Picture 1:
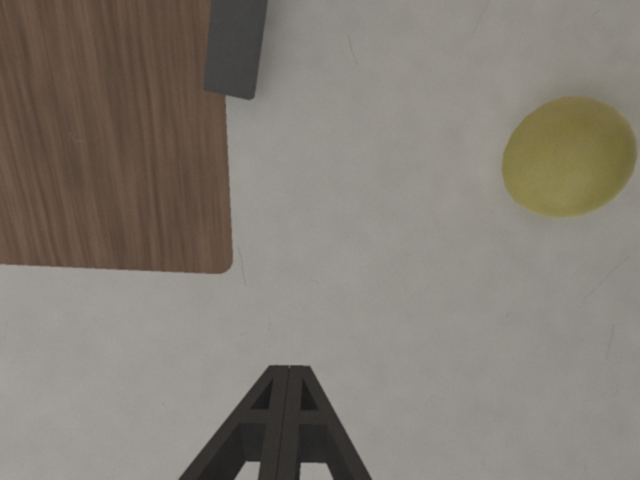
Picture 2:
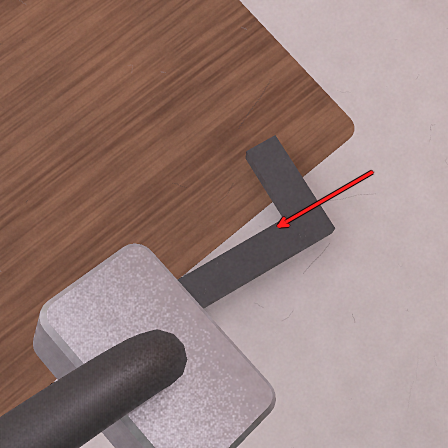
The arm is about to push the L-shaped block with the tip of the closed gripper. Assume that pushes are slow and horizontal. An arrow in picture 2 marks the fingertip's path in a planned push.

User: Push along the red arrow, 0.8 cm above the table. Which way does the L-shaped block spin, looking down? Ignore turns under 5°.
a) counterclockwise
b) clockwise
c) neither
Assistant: c
